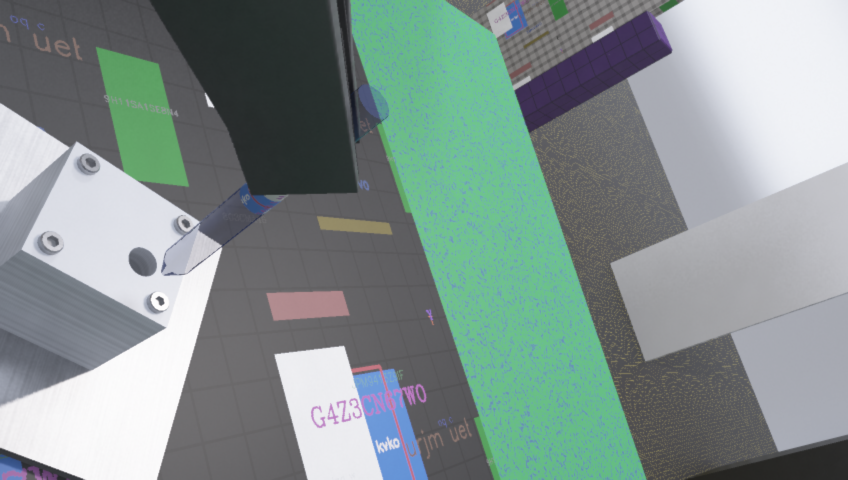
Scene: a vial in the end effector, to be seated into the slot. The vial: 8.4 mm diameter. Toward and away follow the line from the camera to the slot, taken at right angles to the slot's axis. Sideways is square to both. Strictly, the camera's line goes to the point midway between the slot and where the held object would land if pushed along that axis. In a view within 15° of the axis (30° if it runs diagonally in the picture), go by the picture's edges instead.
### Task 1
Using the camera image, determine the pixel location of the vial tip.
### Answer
(164, 272)
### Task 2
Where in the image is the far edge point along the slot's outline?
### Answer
(153, 255)
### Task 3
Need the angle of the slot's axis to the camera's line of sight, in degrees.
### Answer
41 degrees
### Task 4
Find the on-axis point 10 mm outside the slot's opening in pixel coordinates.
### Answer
(163, 248)
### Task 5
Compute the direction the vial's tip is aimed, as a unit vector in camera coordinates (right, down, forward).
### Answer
[-0.70, 0.44, 0.56]
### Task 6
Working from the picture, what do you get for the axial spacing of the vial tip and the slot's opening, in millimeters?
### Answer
15 mm
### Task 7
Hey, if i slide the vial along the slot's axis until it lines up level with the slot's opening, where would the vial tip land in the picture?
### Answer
(132, 292)
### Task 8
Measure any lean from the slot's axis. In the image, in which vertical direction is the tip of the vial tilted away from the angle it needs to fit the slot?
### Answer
Down
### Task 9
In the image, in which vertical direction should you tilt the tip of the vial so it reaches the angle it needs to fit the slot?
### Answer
Up
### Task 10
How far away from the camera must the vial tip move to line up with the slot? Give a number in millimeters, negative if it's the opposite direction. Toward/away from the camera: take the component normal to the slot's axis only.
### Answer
9
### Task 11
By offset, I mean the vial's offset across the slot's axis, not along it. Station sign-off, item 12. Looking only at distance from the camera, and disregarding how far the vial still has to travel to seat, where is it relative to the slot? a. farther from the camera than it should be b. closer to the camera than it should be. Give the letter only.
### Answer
b
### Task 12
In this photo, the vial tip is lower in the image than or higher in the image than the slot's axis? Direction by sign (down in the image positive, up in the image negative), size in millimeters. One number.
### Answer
6
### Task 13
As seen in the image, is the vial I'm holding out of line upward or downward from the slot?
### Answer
downward
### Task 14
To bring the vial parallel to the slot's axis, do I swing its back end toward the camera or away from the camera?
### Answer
Away
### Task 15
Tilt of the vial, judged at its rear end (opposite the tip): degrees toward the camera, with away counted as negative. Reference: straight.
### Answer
3°
